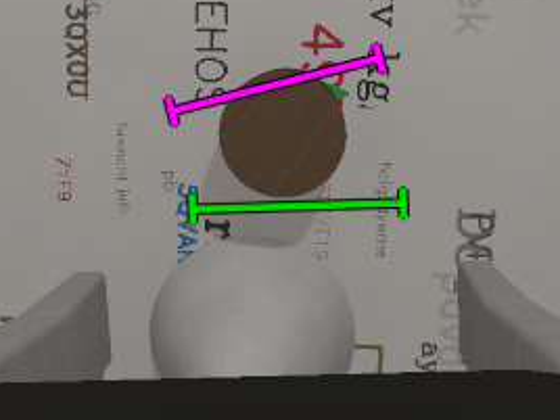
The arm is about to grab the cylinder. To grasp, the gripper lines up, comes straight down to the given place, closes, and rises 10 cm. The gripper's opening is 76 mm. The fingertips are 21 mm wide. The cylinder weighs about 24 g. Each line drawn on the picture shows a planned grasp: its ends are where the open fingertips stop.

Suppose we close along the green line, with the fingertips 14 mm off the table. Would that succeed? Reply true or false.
false
